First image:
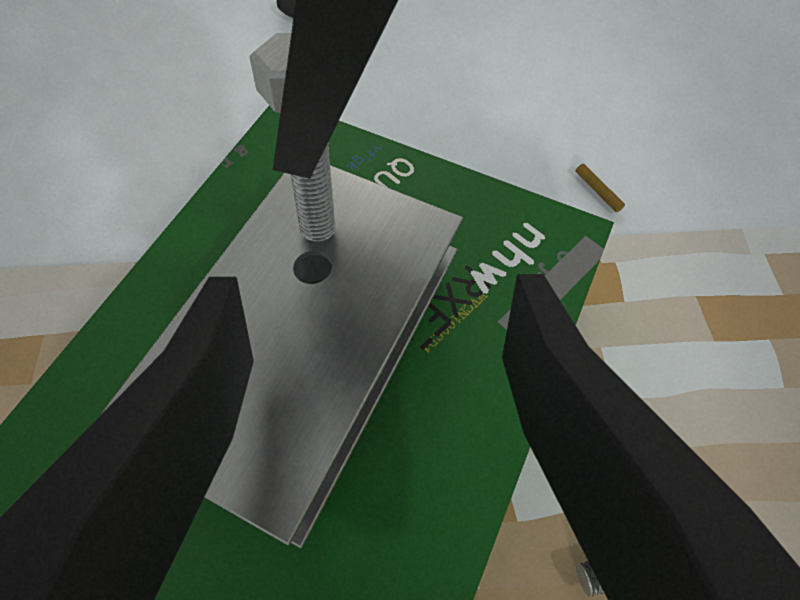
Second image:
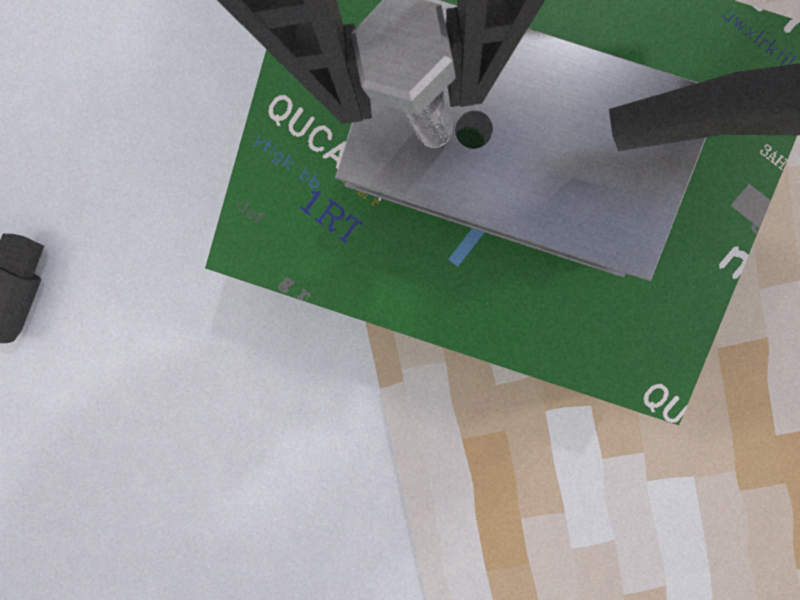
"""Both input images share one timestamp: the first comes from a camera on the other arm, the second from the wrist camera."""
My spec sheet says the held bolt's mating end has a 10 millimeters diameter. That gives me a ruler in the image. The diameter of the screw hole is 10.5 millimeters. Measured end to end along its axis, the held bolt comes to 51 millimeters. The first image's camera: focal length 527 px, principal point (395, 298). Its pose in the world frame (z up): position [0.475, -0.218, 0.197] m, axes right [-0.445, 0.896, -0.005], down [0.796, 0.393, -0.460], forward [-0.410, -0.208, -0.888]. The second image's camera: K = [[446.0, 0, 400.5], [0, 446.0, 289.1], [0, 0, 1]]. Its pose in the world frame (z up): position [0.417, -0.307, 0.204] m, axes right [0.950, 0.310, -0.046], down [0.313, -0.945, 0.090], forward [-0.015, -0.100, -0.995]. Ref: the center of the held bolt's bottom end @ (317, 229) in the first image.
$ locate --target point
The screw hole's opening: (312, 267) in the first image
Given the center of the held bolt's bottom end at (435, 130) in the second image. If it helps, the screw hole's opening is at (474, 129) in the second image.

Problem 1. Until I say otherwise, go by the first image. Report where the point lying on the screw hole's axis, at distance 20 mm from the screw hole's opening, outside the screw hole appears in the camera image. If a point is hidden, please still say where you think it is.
(300, 223)

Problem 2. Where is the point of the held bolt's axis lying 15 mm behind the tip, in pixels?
(312, 188)

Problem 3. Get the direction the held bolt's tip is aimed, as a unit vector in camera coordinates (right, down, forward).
[-0.03, 0.58, 0.82]

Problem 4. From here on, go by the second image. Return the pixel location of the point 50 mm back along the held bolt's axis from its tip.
(400, 46)

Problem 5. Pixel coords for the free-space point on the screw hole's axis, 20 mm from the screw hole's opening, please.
(484, 106)

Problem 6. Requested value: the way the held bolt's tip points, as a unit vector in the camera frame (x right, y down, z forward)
[0.19, -0.07, 0.98]

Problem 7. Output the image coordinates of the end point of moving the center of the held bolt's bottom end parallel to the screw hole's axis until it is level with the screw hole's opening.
(434, 132)

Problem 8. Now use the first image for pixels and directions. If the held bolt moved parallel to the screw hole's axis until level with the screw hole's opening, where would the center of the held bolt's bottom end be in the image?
(319, 233)

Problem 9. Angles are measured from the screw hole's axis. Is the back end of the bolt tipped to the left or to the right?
right

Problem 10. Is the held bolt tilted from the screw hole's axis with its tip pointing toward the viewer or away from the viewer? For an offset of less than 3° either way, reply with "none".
Toward

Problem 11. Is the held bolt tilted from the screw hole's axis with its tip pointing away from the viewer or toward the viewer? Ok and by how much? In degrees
Toward, 7°

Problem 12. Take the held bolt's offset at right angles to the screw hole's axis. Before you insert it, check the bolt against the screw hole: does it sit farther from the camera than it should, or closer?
Farther

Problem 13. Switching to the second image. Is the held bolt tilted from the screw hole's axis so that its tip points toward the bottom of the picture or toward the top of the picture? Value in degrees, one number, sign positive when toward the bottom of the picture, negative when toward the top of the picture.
1
